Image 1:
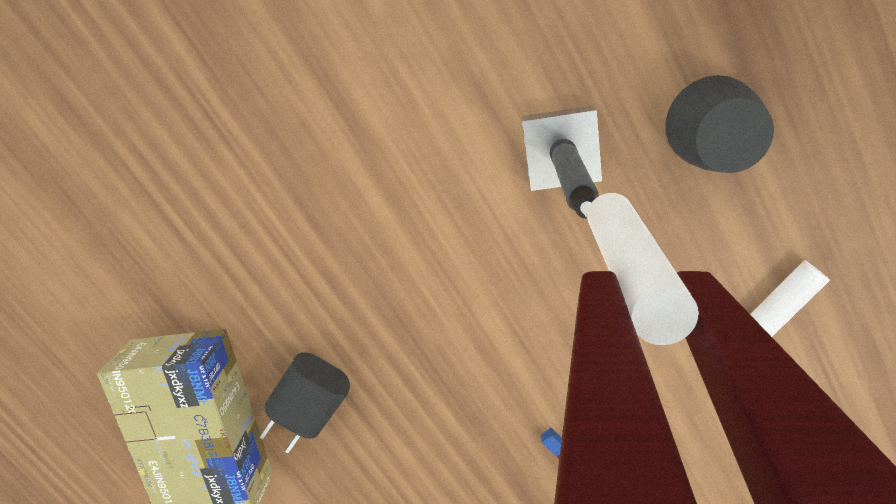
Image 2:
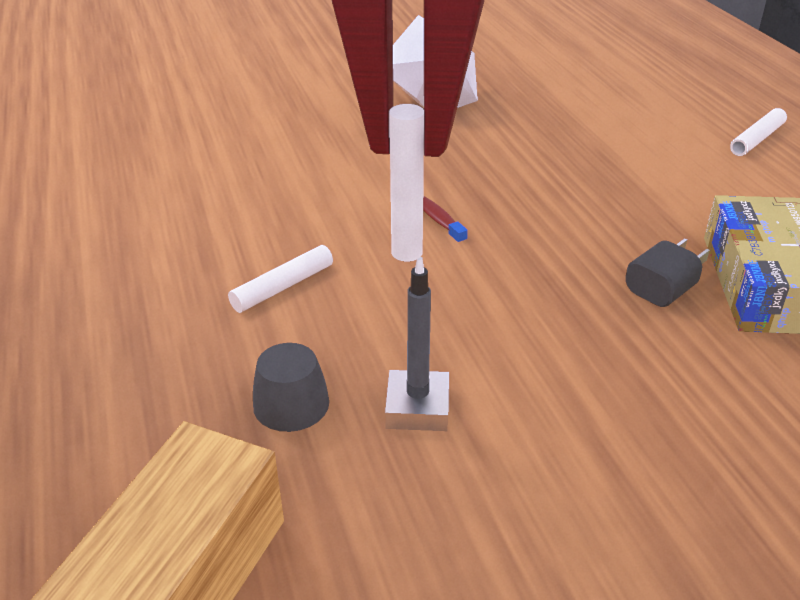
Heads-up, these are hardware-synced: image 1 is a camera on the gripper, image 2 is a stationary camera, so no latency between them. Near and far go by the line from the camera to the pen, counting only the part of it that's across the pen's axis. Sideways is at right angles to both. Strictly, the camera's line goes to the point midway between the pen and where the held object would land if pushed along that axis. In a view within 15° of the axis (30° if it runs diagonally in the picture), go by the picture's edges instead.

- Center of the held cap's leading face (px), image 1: (609, 214)
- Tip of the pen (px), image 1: (589, 214)
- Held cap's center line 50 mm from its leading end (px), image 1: (656, 300)
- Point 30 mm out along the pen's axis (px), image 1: (609, 260)
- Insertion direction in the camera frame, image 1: [0.06, -0.39, 0.92]
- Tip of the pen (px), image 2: (419, 258)
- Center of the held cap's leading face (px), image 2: (407, 252)
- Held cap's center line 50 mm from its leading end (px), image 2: (406, 129)
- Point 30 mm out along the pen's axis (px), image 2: (420, 187)
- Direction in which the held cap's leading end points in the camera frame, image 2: [0.01, 0.78, 0.63]
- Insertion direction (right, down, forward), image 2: [0.00, 0.79, 0.62]
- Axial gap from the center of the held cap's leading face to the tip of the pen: 2.6 mm
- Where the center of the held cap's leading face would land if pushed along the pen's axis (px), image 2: (407, 258)
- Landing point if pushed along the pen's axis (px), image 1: (608, 210)
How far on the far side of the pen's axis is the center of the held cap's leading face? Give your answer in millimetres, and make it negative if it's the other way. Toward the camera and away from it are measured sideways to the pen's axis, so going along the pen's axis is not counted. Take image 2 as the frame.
-0.3
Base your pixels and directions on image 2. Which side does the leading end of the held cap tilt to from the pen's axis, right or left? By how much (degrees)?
0 degrees
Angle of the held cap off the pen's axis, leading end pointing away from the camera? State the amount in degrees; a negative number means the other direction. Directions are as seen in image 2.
1
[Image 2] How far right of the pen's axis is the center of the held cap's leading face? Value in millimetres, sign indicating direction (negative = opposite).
-4.7
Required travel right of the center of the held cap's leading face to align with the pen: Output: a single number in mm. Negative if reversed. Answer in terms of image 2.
4.7
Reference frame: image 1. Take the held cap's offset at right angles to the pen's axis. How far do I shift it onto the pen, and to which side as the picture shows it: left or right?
4.5 mm to the left
